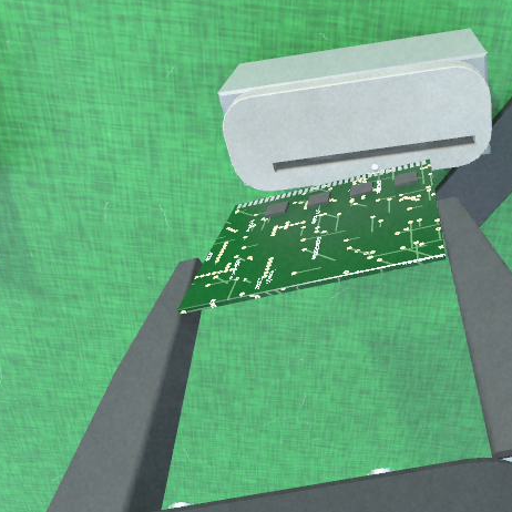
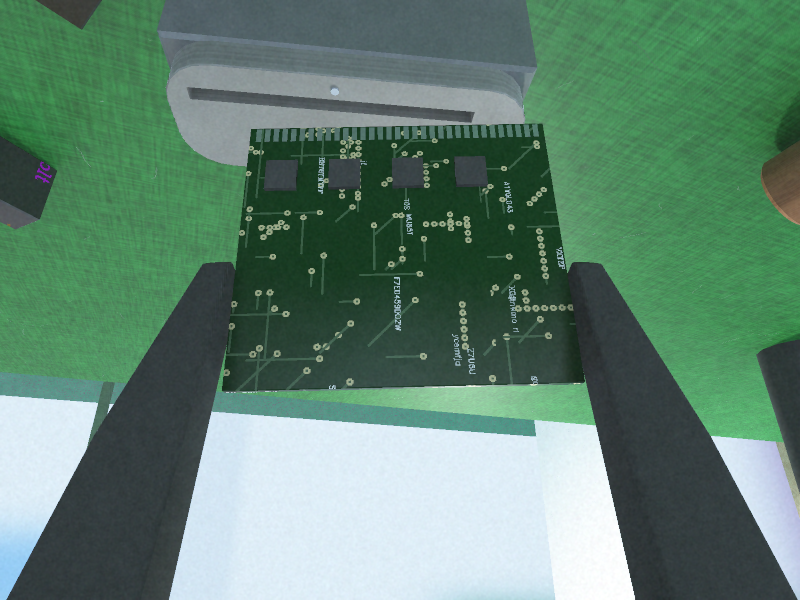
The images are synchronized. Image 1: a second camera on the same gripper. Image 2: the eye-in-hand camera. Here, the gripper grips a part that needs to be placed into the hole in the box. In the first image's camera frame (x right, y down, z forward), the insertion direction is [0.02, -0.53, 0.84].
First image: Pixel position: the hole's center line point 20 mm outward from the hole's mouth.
[372, 179]

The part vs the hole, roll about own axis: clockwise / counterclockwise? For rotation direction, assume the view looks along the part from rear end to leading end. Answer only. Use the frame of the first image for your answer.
counterclockwise

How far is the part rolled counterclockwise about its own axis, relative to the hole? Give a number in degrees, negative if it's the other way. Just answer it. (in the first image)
7

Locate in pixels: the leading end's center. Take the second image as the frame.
[397, 127]

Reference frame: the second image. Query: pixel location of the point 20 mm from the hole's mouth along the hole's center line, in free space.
[330, 169]

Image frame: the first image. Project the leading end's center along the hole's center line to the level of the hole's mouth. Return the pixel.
[332, 171]

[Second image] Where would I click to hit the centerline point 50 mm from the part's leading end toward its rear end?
[402, 329]

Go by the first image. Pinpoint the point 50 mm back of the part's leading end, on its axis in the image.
[312, 260]

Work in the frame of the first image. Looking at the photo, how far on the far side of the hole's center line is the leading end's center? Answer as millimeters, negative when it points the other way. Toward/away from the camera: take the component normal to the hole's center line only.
8

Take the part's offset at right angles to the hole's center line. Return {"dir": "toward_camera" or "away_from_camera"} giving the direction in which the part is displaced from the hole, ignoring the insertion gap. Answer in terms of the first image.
{"dir": "away_from_camera"}

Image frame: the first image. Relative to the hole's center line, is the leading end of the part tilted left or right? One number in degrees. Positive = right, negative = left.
2

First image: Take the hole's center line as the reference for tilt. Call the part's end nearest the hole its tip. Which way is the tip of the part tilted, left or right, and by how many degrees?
Right, 2 degrees

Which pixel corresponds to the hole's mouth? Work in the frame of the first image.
[372, 154]

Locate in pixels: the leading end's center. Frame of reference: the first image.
[330, 184]

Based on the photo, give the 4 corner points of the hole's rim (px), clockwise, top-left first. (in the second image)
[186, 86], [474, 112], [471, 122], [190, 99]

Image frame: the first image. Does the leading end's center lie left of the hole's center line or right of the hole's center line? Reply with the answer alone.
left

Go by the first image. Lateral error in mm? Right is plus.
-14 mm

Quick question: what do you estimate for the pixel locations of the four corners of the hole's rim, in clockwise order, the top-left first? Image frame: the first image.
[272, 163], [475, 135], [475, 145], [274, 172]

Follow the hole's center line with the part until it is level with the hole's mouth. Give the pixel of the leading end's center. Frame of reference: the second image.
[397, 96]

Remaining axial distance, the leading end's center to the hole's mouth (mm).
10 mm

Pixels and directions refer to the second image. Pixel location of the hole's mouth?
[334, 105]

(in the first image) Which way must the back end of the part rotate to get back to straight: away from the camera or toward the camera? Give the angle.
Away from the camera, 2°

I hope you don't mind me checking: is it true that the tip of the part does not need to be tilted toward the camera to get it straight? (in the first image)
No

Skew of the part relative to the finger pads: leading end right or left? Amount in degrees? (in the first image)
right, 1°
